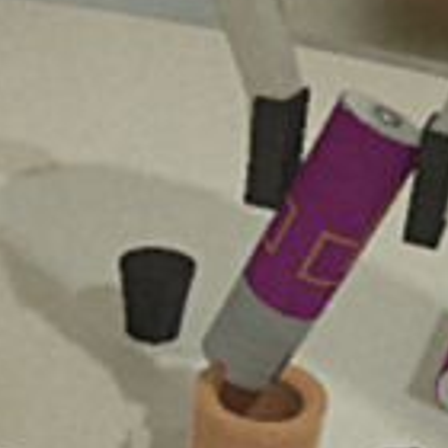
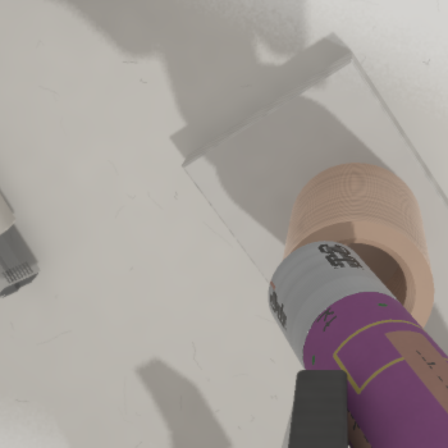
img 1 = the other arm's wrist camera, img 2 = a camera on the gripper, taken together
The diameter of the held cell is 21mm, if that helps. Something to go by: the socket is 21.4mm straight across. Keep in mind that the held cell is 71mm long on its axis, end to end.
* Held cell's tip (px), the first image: (240, 359)
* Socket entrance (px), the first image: (261, 391)
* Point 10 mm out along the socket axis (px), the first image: (267, 356)
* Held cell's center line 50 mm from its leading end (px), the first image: (340, 195)
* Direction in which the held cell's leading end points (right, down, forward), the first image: [-0.36, 0.76, 0.55]
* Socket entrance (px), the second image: (355, 293)
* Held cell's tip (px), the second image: (317, 288)
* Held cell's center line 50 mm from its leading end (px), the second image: (422, 431)
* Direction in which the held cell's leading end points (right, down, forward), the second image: [-0.36, -0.30, 0.89]
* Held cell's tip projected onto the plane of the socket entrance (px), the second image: (318, 277)
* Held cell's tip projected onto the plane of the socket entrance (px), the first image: (237, 375)
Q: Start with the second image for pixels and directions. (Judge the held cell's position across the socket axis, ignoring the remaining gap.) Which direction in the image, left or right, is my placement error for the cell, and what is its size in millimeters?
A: Left, 8 mm
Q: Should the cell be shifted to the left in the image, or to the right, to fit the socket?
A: It should be shifted to the right.
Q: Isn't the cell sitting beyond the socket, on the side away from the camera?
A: No
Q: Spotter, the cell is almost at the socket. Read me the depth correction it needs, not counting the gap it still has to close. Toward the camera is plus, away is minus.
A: -3 mm
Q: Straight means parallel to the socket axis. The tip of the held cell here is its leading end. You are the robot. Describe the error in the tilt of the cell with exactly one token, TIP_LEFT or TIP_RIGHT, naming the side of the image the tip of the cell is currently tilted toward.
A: TIP_LEFT
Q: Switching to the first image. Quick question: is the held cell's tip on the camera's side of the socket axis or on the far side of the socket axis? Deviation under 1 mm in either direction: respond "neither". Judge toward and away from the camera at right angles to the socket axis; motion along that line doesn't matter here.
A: Far side
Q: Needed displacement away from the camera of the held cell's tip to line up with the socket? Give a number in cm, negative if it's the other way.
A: -0.6
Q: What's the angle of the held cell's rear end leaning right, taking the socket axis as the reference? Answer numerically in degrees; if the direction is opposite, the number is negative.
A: 19.9
